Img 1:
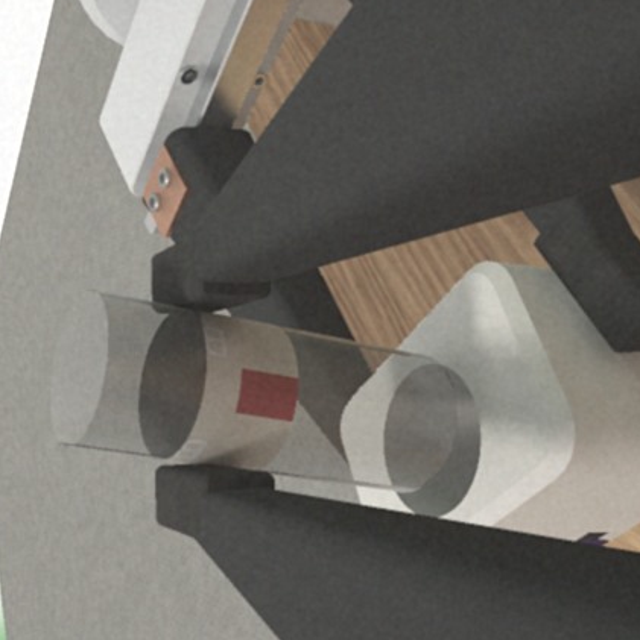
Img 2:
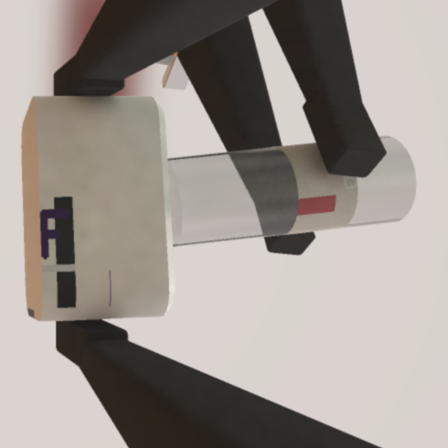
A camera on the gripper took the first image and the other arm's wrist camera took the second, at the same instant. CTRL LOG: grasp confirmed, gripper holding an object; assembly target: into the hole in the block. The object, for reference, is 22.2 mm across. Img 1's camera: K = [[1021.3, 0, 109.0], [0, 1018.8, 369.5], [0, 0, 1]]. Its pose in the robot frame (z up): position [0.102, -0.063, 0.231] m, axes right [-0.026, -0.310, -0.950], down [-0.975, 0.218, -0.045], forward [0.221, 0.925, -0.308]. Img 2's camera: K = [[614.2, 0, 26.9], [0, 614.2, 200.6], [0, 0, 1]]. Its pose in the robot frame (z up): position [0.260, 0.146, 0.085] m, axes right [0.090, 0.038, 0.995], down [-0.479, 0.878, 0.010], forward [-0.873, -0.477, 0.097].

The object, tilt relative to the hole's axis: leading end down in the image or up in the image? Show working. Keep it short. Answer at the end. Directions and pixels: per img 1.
Leading end at [414, 423]
50 mm back along its center line: [128, 376]
If it were straight, that would be at [121, 409]
The difference has a component of 33.2 px up in the image
At about 6.98 px/mm, that's 33.2 / 6.98 = 4.8 mm
Its back end leans asin(4.8 / 50) = 6° that way, so its leading end points down in the image
Final answer: down

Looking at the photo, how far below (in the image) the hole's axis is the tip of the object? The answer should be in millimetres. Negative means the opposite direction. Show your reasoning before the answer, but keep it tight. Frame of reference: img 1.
Leading end at [414, 423], hole at [428, 440]
Gap along the axis ≈ 4.2 mm
Pushed straight in, it lands at [436, 424]
Its miss has a component of 15.7 px up in the image
Scale that way ≈ 6.16 px/mm
Offset = 15.7 / 6.16 = 2.5 mm
Final answer: -2.5

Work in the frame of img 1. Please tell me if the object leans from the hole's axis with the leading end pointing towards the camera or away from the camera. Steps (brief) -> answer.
If it were straight, the object would be seen about 54° from end-on
It's seen about 52° from end-on
Its back end leans 54 - 52 = 2° towards the camera, so its leading end points away from the camera
Final answer: away

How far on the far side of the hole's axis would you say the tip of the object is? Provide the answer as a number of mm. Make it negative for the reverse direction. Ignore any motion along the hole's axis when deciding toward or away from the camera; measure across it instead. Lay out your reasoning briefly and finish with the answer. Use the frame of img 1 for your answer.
Img 1: leading end at [414, 423], hole at [428, 440]
Img 2: leading end at [164, 203], hole at [147, 215]
Let g be the gap along the axis, d the offset away from img 1's camera, and s the offset downward in img 1
s ≈ -2.5 mm
In img 1 it looks 2.3 mm out along the axis: 0.8 g + 0.6 d + 0.01 s = 2.3
In img 2 it looks -3.0 mm across the axis (down is positive): 0.79 d + 0.61 s = -3.0
Solving: g = 4.3 mm, d = -1.9 mm
Final answer: -1.9
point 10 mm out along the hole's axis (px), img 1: [376, 438]
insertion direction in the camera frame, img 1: [0.94, 0.06, 0.33]
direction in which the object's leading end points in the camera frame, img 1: [0.92, 0.15, 0.36]
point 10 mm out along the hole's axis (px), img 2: [185, 214]
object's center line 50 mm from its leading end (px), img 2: [356, 182]
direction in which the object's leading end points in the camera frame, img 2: [-0.99, 0.11, -0.05]
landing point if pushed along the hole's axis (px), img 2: [147, 203]

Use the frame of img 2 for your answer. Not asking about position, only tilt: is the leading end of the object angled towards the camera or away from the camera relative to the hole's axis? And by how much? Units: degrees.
away, 3°

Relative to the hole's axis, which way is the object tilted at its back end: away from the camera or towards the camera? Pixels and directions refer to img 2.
towards

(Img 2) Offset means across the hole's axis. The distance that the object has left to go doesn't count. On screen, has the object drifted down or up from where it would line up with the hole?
Up

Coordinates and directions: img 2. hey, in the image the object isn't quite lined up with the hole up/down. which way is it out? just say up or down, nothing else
up

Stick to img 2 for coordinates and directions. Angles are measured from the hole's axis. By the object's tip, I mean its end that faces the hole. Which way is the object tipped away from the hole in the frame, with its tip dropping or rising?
dropping

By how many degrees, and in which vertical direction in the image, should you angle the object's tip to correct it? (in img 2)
5° up
